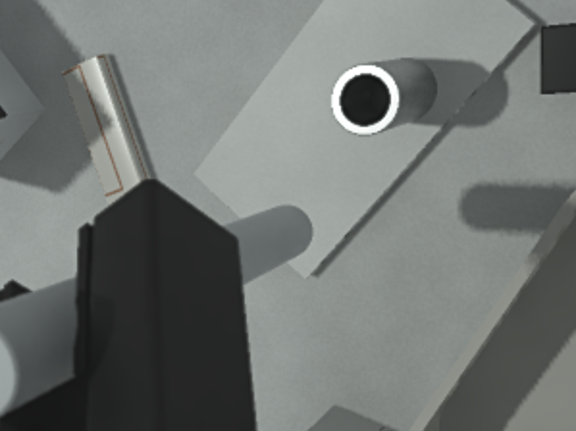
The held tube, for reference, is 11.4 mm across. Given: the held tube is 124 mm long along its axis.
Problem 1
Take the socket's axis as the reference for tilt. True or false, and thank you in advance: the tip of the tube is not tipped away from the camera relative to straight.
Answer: False
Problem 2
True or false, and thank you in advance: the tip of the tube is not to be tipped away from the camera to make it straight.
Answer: True
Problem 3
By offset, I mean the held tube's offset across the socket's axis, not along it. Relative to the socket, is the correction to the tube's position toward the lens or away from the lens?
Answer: Toward the lens
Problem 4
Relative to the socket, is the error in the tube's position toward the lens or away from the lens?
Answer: Away from the lens
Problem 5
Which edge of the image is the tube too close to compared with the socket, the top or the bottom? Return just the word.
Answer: bottom
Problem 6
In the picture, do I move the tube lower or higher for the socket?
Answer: Move it higher in the picture.
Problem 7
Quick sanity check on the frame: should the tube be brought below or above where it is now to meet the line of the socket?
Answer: Above
